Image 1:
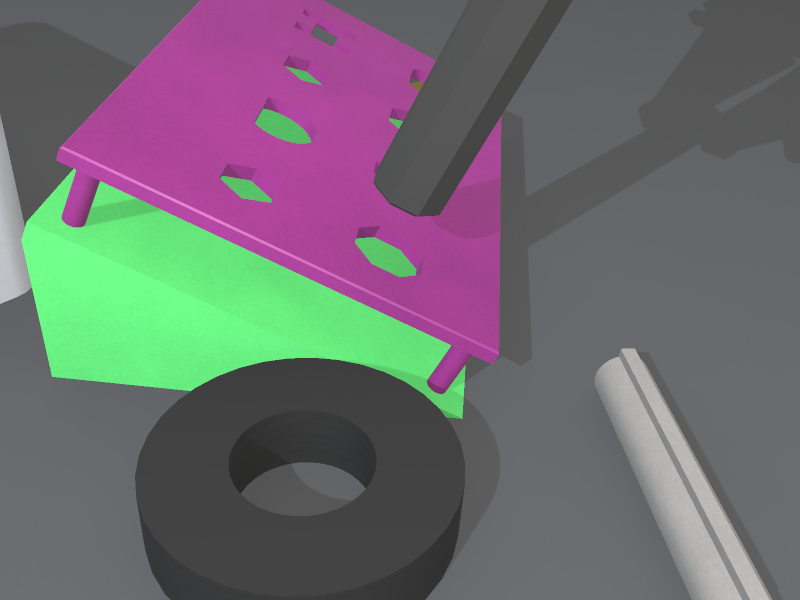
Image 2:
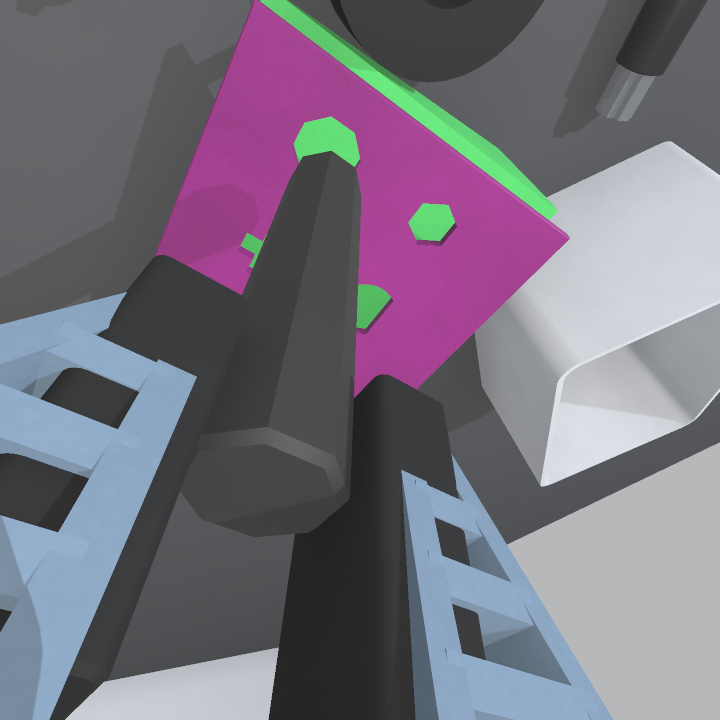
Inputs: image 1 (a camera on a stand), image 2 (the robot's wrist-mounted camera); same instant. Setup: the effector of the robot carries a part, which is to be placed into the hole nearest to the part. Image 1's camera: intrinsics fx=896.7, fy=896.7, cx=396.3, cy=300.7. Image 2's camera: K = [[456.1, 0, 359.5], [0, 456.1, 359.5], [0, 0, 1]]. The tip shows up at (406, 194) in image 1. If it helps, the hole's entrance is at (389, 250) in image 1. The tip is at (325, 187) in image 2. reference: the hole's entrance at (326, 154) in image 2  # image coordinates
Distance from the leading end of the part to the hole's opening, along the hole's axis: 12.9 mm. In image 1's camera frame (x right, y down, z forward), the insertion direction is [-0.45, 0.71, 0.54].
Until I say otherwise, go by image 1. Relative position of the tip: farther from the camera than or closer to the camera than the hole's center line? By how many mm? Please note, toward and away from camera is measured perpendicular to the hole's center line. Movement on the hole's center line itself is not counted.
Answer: 2.3 mm farther

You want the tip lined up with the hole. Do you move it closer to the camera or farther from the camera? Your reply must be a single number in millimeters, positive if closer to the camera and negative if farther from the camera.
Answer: 2.3

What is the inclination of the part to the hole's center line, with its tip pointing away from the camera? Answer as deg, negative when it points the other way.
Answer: 1
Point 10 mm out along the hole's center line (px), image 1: (410, 216)
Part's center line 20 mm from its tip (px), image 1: (449, 120)
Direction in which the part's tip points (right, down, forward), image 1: [-0.44, 0.70, 0.56]
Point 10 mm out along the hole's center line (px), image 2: (322, 166)
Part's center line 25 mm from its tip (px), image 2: (316, 231)
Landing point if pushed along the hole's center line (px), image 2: (330, 169)
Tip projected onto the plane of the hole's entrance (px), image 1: (380, 239)
